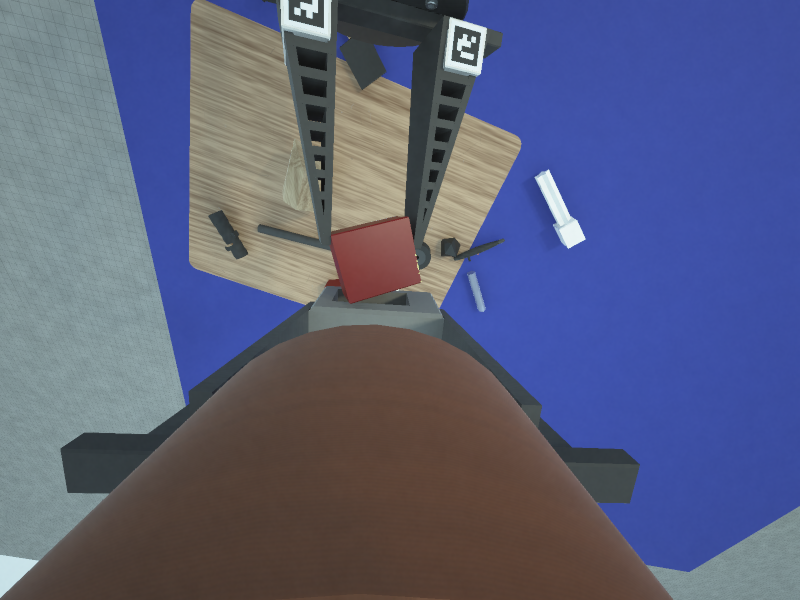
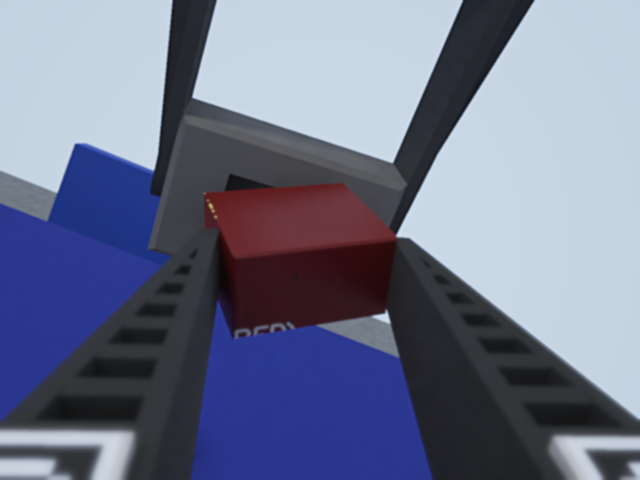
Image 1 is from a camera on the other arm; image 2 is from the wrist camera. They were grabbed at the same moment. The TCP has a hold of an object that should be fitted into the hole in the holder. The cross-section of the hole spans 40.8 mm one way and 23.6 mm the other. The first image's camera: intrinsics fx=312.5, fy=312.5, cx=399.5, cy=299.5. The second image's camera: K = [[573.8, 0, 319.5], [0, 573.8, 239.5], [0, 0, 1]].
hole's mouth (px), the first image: (371, 296)
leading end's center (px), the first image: (381, 288)
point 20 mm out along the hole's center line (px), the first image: (373, 261)
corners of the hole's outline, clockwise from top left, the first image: (338, 288), (406, 293), (409, 305), (331, 300)
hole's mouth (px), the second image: (286, 230)
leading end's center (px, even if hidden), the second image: (274, 223)
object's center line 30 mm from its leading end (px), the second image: (309, 277)
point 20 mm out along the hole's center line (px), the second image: (287, 261)
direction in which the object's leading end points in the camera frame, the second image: [-0.35, -0.46, 0.82]
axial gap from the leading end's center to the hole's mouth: 6.0 mm
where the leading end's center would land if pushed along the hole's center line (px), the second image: (274, 215)
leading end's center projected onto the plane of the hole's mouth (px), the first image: (380, 299)
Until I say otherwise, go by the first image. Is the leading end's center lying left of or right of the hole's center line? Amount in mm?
right, 4.8 mm
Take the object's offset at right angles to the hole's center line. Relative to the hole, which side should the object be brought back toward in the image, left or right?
Left
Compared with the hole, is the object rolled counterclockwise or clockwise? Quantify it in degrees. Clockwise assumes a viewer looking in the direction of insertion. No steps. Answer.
counterclockwise, 16 degrees
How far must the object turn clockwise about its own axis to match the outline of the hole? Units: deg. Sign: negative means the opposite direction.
16
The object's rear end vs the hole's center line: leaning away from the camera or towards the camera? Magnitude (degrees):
towards, 1 degree
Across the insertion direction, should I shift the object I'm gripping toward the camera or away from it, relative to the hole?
I should shift it away from the camera.
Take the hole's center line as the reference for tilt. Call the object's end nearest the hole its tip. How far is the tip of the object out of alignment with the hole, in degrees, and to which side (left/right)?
16 degrees, right
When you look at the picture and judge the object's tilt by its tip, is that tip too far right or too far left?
The tip is too far right.
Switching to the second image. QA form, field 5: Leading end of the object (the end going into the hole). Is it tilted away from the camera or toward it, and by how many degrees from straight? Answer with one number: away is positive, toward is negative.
-5°
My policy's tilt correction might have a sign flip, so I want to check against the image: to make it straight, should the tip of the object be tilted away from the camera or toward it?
The tip should be tilted away from the camera.
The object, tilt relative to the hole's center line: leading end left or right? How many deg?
left, 16 degrees
